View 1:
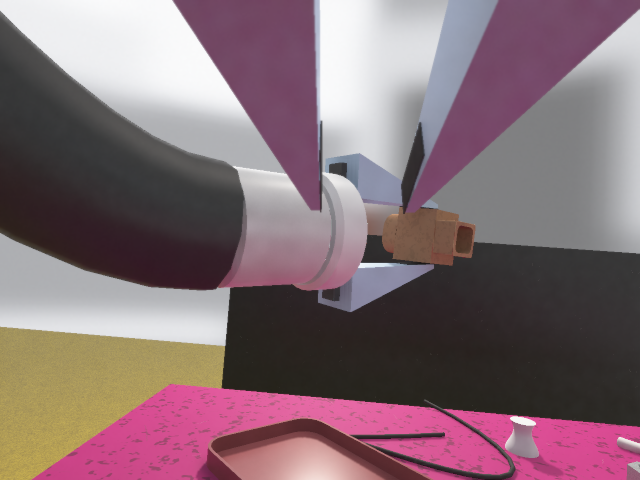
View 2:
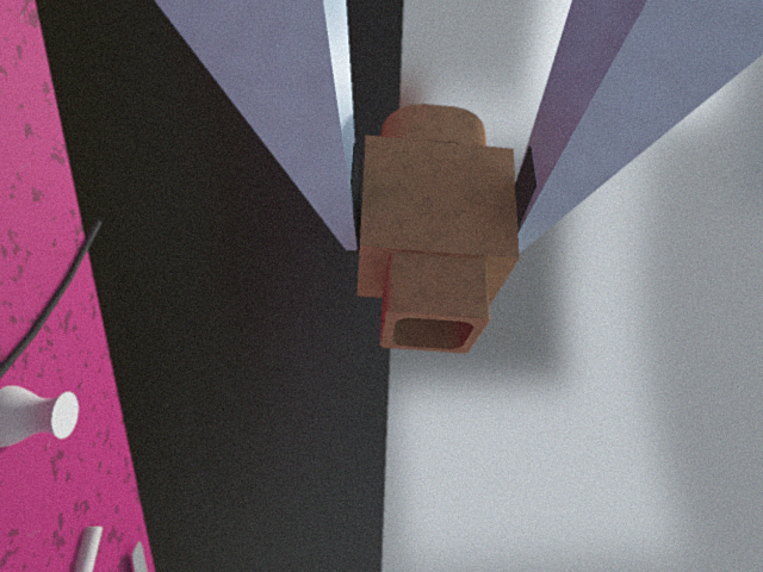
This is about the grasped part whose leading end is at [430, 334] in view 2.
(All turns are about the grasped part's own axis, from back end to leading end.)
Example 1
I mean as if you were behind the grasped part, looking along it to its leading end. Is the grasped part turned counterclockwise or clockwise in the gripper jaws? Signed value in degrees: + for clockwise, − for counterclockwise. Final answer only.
-4.4

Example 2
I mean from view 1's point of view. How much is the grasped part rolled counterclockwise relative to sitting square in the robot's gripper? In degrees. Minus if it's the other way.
-4.4

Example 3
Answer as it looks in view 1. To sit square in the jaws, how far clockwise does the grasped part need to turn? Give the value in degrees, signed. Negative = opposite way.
-4.4

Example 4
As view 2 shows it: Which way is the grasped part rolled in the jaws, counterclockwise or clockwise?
clockwise

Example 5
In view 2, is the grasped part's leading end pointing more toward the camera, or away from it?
toward
